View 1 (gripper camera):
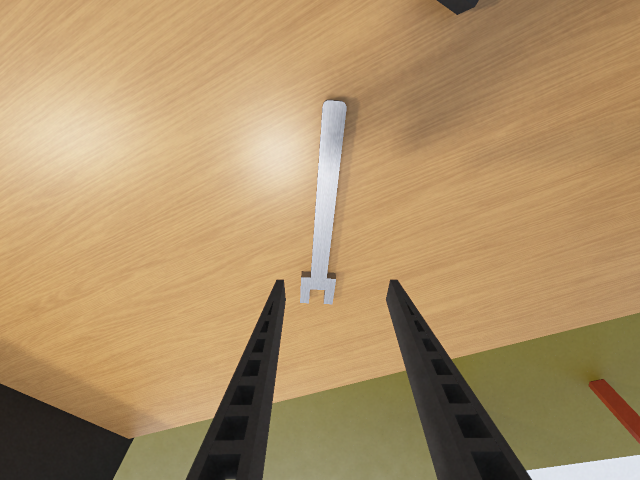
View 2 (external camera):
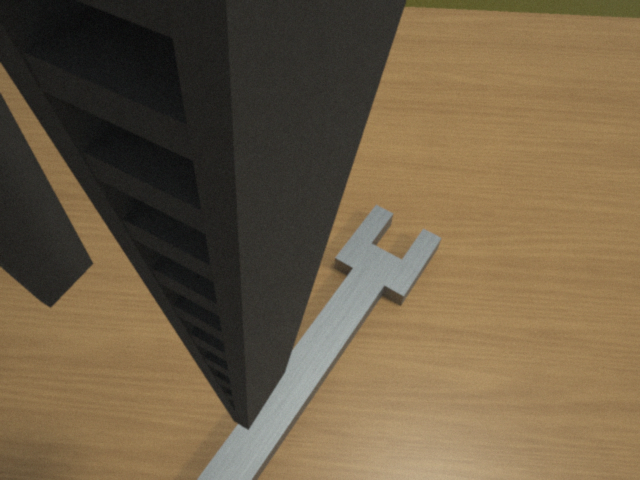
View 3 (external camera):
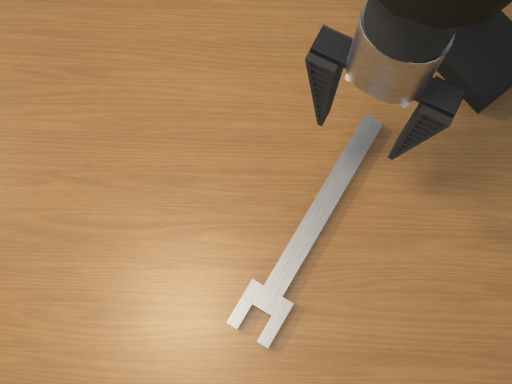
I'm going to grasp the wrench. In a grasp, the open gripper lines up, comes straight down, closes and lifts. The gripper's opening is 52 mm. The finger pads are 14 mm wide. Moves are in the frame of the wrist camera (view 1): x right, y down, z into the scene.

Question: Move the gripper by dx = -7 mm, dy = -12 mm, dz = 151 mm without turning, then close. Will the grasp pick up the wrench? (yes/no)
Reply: no

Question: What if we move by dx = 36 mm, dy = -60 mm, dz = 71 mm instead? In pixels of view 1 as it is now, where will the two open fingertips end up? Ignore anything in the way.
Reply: [343, 196] and [408, 196]

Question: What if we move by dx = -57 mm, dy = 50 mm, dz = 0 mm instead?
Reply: [172, 389] and [275, 388]

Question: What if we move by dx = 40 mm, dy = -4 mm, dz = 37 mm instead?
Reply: [354, 271] and [433, 271]

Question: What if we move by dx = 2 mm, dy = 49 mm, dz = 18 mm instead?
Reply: [292, 368] and [382, 367]

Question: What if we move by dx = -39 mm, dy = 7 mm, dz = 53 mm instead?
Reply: [240, 284] and [313, 284]

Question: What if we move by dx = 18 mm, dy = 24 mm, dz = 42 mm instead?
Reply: [319, 312] and [396, 312]

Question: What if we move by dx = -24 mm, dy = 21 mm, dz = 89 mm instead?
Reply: [272, 293] and [332, 293]

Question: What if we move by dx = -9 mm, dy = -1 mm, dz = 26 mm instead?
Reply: [275, 279] and [360, 279]
